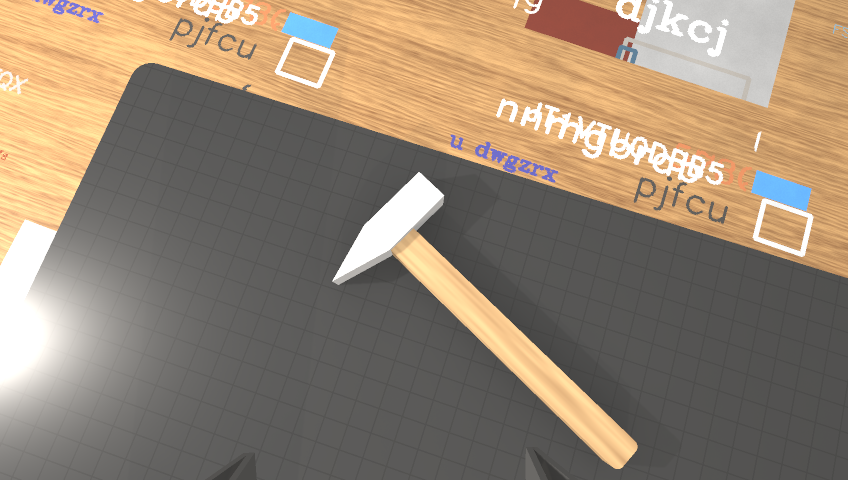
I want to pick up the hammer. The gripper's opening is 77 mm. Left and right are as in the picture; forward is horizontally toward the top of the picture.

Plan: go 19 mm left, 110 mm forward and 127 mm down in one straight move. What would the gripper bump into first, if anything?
Nothing
